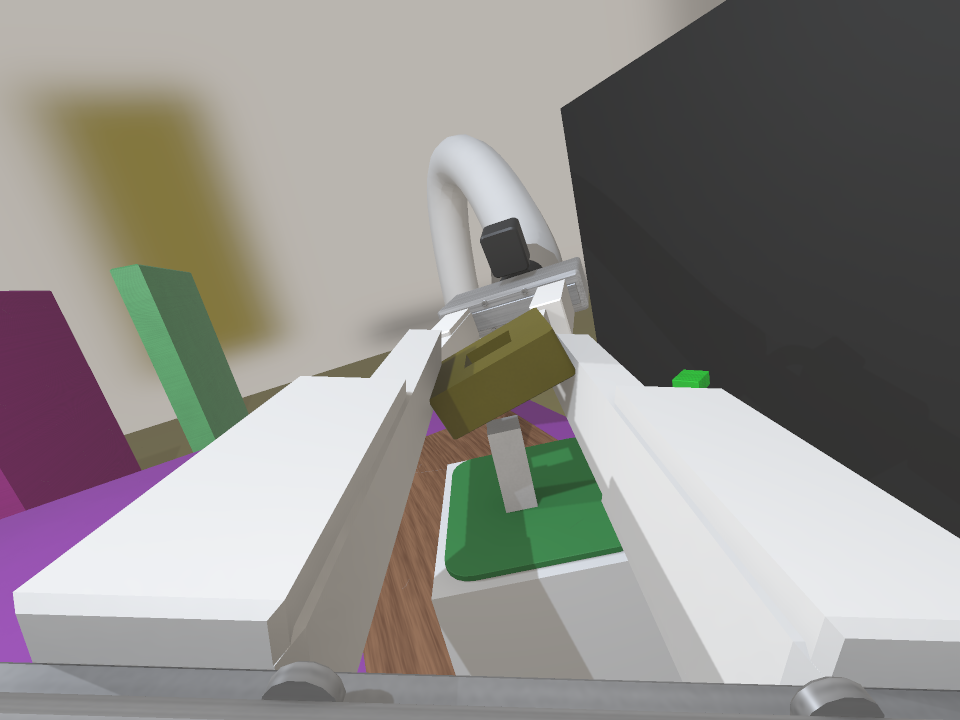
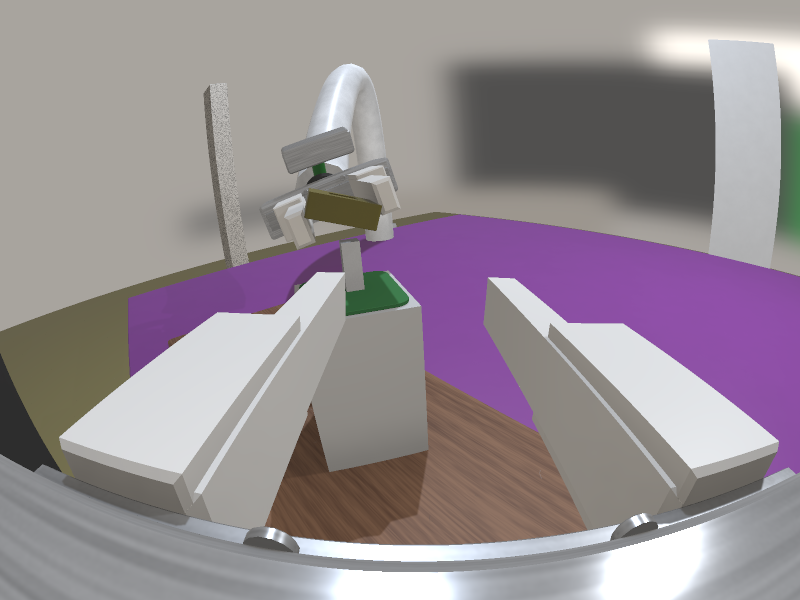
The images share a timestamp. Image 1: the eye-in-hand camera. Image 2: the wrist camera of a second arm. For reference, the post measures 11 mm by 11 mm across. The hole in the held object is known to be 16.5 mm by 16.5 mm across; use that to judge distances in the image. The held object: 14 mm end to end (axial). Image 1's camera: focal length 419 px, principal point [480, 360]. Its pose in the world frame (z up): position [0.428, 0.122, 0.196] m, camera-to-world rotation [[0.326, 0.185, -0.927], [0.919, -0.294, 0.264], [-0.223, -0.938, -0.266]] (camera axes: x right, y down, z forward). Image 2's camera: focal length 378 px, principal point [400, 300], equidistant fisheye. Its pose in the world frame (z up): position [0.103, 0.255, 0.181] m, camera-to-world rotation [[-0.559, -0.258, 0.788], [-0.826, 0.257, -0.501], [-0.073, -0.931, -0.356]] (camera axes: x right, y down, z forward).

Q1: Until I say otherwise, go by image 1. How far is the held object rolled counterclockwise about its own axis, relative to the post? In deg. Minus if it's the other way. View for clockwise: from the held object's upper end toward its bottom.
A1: -1

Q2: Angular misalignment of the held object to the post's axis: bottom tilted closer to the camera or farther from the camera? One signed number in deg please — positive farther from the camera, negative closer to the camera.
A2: -1

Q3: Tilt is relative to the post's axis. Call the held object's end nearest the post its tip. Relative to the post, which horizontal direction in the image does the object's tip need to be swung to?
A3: Left

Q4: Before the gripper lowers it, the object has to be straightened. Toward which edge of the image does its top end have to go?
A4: Right

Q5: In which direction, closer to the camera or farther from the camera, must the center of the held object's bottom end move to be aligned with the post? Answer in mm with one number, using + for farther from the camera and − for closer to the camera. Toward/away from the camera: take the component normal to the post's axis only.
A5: 0.3
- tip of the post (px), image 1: [502, 424]
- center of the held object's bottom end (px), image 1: [509, 385]
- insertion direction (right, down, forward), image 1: [0.22, 0.94, 0.27]
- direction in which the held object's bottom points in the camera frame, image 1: [0.51, 0.83, 0.23]
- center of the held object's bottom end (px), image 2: [337, 219]
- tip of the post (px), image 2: [349, 240]
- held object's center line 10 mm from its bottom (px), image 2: [341, 203]
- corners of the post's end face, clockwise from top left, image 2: [338, 240], [356, 237], [359, 241], [340, 243]
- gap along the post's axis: 13.3 mm
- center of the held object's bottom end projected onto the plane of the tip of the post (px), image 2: [340, 241]
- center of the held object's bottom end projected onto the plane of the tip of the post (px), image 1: [517, 421]
